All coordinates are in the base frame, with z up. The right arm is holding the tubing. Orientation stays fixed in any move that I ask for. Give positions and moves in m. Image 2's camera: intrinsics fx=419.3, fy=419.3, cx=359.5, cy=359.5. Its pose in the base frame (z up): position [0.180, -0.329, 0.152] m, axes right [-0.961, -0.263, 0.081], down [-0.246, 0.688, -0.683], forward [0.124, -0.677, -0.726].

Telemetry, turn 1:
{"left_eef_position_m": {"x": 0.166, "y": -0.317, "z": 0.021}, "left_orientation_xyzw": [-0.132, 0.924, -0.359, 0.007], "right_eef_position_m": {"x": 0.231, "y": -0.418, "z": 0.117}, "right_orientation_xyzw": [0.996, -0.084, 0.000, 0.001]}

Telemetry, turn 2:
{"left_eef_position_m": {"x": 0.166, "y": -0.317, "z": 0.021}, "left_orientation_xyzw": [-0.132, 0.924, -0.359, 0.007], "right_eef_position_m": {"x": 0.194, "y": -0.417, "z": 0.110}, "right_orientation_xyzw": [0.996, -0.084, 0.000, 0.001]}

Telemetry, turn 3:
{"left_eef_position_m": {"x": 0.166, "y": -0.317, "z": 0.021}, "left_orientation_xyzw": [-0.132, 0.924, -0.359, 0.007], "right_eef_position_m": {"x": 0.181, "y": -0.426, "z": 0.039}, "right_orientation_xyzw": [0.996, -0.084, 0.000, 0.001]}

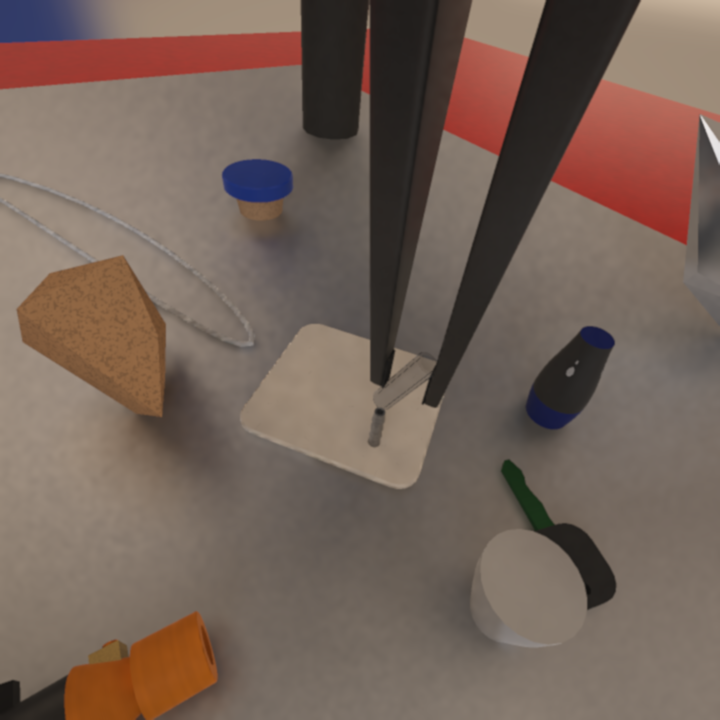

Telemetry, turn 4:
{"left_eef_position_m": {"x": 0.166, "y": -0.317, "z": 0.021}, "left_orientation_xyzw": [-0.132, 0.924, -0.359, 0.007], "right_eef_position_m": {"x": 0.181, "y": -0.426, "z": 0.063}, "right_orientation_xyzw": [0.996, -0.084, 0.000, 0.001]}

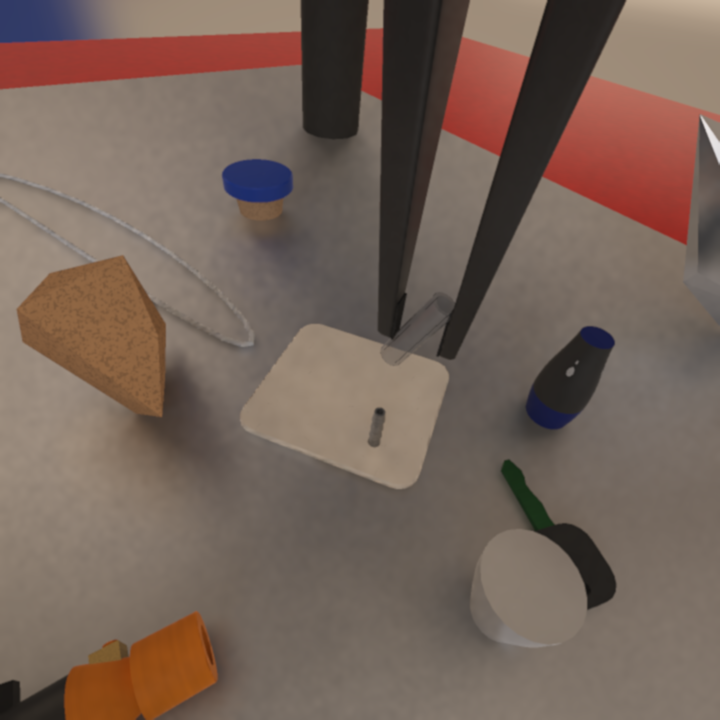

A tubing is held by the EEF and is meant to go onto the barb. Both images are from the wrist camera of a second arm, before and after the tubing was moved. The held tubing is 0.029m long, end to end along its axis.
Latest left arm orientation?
[-0.132, 0.924, -0.359, 0.007]
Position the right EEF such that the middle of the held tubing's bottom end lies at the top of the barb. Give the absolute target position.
{"x": 0.181, "y": -0.426, "z": 0.032}
